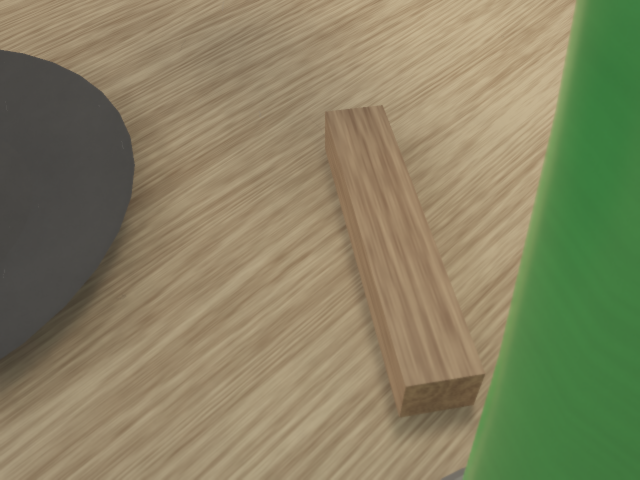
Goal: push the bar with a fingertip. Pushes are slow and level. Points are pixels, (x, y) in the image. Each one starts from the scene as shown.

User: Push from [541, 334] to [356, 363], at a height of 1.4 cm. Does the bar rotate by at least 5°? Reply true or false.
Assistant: true

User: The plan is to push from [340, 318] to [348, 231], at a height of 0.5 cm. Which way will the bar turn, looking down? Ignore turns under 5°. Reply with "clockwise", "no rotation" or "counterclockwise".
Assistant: no rotation

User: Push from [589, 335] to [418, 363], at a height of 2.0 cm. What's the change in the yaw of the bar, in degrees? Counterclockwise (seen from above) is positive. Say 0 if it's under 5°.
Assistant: -17

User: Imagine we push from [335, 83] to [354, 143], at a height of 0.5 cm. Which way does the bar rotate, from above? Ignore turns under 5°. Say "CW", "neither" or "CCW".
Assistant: neither

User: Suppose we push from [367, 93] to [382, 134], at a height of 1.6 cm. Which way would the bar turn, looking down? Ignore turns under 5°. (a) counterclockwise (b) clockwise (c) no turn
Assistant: c

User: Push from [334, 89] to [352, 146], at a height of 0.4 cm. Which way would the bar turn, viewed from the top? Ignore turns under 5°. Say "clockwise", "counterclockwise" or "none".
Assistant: none

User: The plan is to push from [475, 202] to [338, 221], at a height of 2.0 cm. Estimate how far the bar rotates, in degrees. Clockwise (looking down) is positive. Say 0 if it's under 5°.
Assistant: -32

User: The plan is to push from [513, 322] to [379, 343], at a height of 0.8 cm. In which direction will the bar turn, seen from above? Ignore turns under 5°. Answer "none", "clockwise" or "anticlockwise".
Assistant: clockwise

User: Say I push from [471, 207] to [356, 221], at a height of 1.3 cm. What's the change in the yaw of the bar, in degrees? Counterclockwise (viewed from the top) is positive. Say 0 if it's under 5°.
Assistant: 27

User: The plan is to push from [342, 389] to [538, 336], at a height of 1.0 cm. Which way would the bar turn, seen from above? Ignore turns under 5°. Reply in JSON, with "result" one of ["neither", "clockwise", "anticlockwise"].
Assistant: {"result": "anticlockwise"}

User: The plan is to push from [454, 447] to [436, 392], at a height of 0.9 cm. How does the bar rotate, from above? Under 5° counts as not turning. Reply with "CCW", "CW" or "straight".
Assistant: straight

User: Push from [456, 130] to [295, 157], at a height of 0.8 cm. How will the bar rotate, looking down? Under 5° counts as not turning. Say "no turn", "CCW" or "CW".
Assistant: CCW

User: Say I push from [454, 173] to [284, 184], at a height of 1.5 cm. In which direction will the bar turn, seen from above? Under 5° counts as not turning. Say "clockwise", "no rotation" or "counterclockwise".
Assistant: counterclockwise

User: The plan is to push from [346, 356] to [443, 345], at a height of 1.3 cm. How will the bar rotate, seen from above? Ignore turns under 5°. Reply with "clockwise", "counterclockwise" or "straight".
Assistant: counterclockwise
